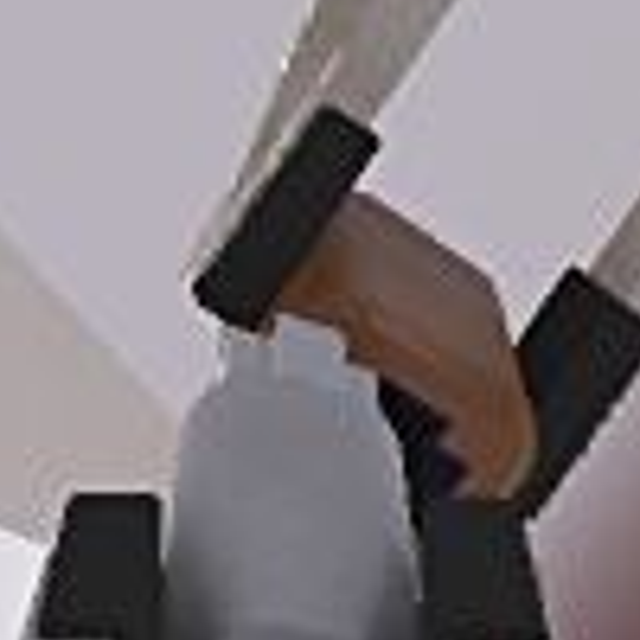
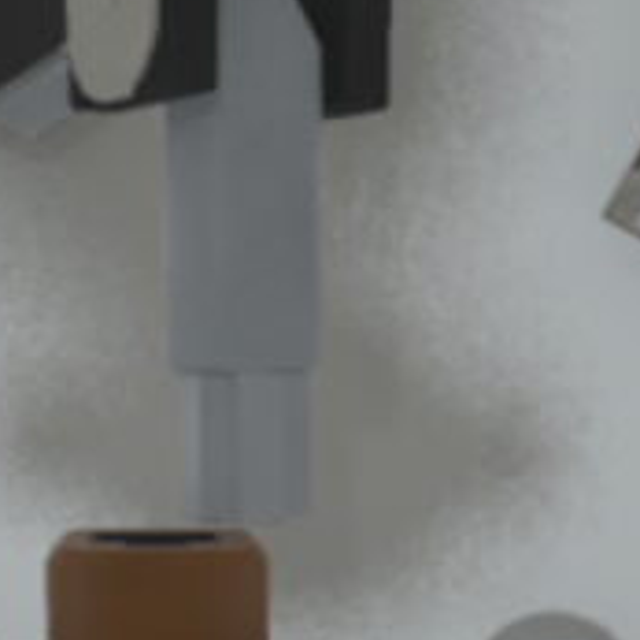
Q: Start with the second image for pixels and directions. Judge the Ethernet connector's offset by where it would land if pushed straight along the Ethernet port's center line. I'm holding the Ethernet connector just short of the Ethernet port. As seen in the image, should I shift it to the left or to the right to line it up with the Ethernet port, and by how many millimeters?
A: To the left, 9 mm

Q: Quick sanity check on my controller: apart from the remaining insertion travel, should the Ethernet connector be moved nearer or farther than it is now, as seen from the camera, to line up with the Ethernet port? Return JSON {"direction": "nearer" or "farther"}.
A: {"direction": "farther"}

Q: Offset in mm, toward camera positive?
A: 2 mm

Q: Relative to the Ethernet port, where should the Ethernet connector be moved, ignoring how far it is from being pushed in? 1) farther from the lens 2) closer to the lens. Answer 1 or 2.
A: 1
